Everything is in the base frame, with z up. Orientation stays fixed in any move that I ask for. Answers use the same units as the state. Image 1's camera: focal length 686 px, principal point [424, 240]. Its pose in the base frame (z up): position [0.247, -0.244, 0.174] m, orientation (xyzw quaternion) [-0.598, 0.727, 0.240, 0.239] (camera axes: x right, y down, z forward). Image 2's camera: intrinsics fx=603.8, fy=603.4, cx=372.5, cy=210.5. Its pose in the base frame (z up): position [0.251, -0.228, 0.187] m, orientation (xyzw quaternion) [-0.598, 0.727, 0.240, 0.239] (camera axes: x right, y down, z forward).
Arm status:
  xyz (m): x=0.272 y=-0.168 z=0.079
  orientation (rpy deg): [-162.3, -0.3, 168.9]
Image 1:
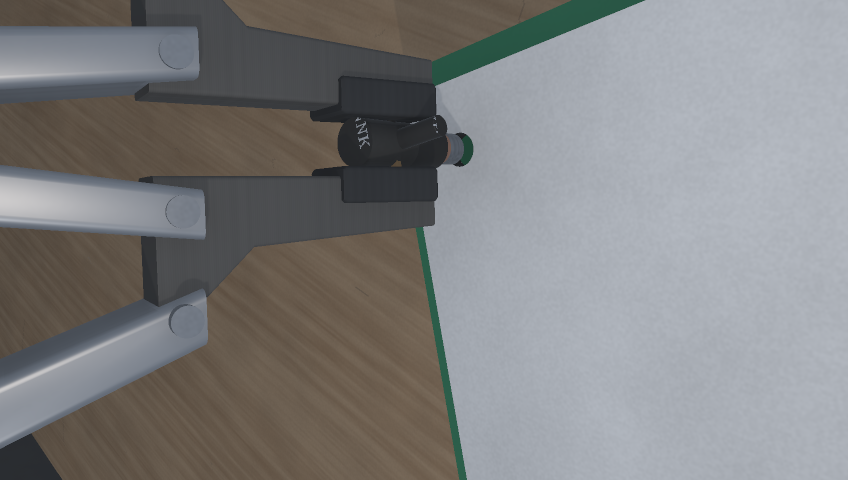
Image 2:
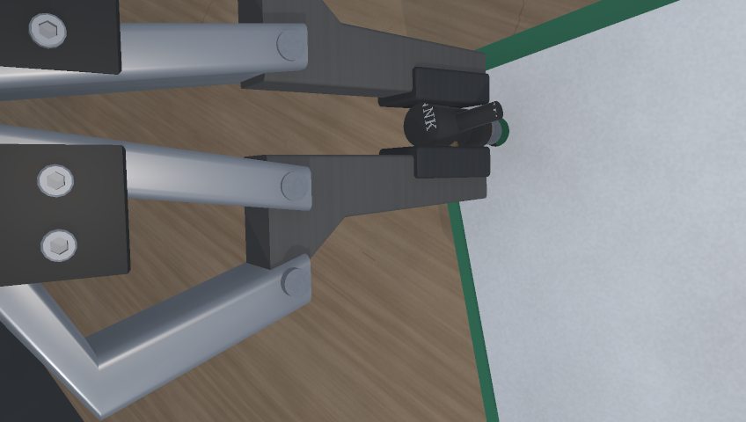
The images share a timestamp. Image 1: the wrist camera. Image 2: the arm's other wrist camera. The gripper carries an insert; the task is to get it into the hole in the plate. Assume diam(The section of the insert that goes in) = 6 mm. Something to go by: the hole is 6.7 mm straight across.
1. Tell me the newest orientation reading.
[-162.3, -0.3, 168.9]

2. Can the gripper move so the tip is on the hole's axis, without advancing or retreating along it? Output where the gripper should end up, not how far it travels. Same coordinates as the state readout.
x=0.272 y=-0.168 z=0.079

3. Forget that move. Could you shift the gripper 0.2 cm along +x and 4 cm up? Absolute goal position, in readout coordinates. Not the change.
x=0.274 y=-0.168 z=0.119
